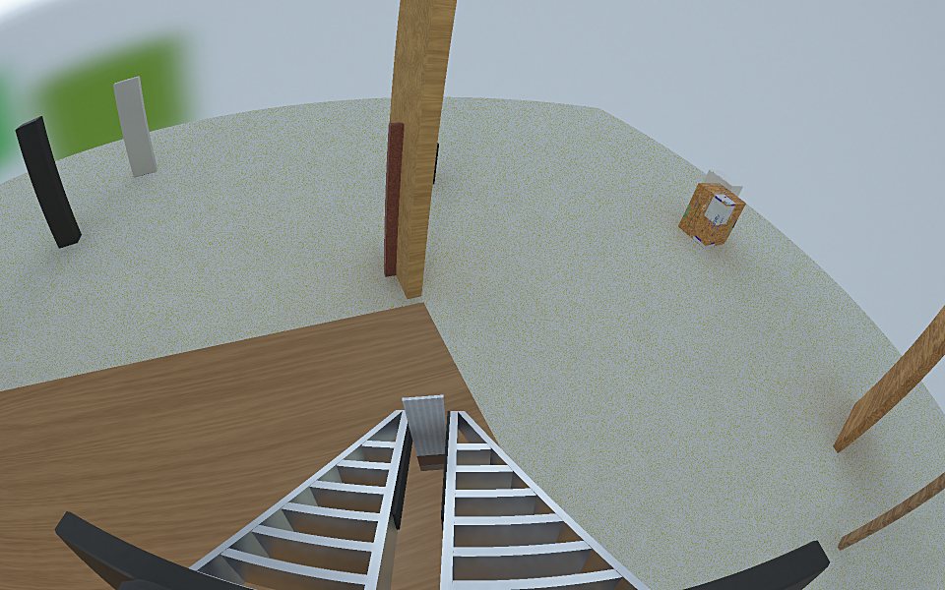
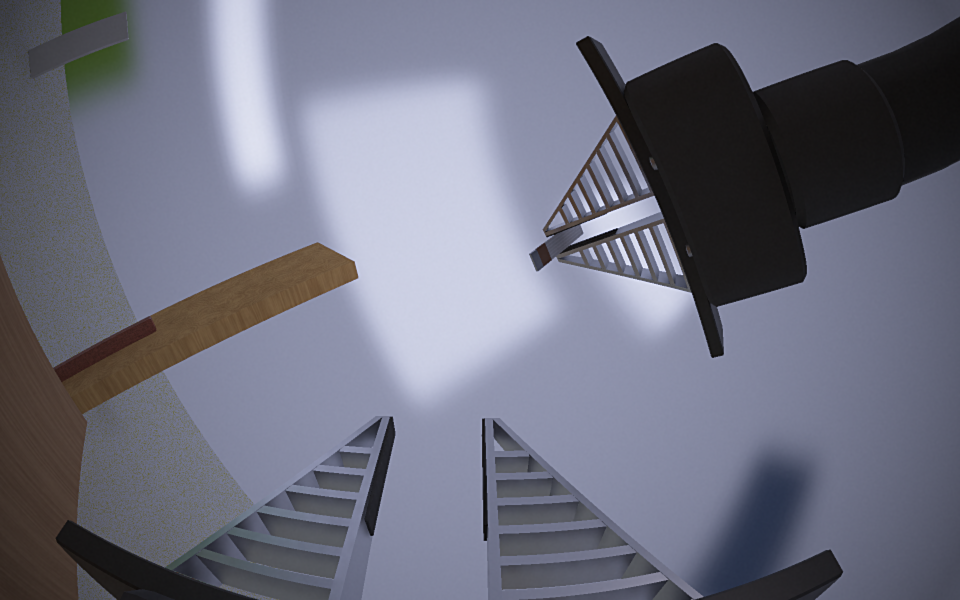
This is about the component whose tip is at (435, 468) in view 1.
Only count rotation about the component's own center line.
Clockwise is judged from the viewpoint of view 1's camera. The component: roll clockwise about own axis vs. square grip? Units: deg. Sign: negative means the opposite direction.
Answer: -7
